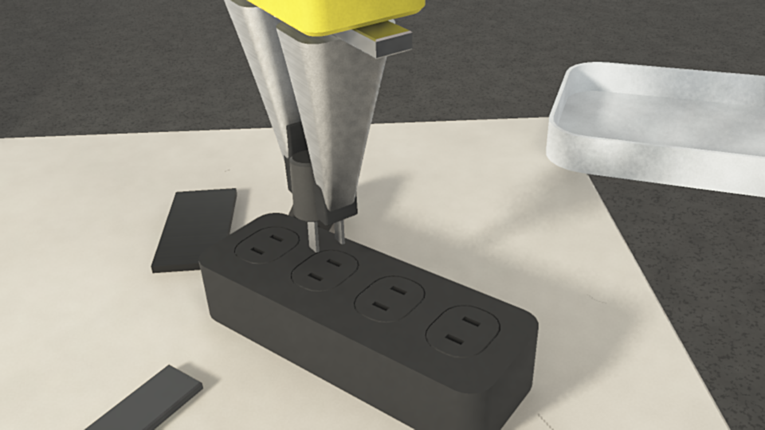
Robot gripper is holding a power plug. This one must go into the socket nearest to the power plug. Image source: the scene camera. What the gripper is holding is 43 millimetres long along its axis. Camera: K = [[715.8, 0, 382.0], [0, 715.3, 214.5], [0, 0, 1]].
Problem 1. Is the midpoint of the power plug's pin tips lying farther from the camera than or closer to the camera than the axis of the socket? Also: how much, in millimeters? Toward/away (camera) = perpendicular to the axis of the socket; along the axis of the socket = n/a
farther, 2.0 mm
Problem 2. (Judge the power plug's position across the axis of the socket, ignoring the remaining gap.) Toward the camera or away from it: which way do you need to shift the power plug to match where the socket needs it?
Toward
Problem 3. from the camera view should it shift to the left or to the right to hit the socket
to the left
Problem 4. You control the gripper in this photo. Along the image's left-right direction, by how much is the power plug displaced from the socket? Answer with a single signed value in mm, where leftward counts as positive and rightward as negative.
-1.9 mm
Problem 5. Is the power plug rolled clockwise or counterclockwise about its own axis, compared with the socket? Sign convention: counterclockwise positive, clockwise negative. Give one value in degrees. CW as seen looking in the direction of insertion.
-20.8
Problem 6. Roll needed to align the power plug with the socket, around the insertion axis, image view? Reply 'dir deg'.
ccw 20.8
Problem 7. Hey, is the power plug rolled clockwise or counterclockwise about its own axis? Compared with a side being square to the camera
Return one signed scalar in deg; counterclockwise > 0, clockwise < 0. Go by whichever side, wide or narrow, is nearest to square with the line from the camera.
+26.9
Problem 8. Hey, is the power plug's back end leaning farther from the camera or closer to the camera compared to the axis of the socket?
farther
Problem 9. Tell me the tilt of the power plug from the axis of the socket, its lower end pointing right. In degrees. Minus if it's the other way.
-1.3
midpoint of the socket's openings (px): (325, 269)
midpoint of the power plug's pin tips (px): (327, 245)
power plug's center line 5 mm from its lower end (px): (326, 235)
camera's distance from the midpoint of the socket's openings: 31.9 cm
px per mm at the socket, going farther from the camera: 1.3
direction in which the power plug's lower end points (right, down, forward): [0.02, 0.89, 0.46]
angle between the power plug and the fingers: 6.4°
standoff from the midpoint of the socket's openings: 11.3 mm
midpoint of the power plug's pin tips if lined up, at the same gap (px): (323, 248)
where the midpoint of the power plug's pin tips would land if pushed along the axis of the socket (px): (329, 266)
